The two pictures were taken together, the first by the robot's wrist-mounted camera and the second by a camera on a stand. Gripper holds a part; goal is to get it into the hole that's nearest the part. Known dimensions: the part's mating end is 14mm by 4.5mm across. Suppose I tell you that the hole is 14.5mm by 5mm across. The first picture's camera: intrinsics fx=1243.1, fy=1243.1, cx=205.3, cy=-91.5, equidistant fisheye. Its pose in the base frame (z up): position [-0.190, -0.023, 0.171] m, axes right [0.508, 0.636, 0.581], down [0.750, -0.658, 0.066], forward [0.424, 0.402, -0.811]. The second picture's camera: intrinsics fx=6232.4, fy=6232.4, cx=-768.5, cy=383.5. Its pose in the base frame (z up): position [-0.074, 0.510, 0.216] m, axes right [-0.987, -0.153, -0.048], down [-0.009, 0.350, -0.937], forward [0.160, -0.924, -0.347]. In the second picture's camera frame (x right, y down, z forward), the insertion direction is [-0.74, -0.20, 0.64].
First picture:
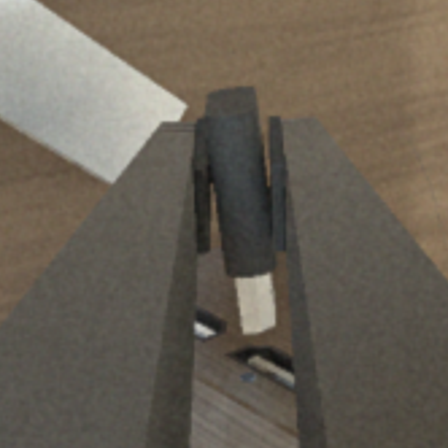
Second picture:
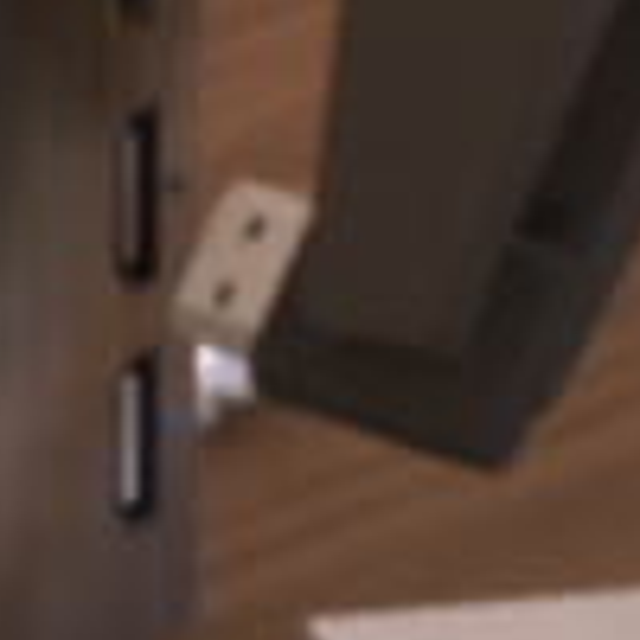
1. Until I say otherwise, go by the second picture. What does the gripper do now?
Tilt the part's back end 5.5° toward the top of the picture and 2.2° nearer to the camera, pivoting on its tip. Roll it 37.1° anticlockwise, as seen from its back end. Move the part 3 mm toward the top of the picture and 1 mm nearer to the camera. Then slide it straight in.
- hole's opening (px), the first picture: (277, 366)
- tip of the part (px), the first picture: (259, 314)
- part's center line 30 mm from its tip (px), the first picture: (232, 112)
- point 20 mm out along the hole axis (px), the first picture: (269, 239)
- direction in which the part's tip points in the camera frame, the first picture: [0.13, 0.99, 0.05]
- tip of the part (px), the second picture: (207, 256)
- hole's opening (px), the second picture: (137, 200)
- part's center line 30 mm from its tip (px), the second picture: (518, 361)
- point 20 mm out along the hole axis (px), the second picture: (340, 244)
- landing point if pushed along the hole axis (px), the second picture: (136, 240)
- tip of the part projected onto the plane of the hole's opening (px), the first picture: (262, 357)
